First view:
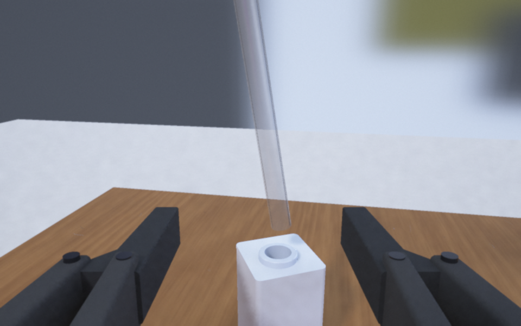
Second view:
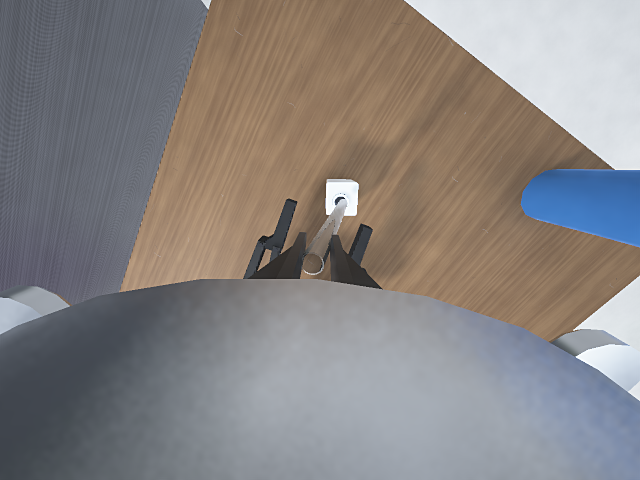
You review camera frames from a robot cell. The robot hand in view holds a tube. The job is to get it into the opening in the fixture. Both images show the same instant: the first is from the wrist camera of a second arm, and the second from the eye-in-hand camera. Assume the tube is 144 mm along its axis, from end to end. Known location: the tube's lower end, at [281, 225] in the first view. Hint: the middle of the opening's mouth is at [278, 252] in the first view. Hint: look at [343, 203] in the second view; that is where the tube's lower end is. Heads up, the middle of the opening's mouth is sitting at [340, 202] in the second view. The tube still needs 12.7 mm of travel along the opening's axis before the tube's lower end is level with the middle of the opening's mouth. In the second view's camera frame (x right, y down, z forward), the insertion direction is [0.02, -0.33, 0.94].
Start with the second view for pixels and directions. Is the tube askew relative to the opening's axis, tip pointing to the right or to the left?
Right
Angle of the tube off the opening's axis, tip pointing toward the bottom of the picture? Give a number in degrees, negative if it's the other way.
1
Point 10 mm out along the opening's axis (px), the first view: [278, 232]
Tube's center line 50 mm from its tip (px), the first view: [264, 118]
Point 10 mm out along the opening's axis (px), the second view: [341, 203]
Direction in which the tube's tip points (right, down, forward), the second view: [0.18, -0.31, 0.93]
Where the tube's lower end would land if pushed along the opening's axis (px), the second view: [342, 201]
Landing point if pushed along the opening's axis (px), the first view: [280, 250]
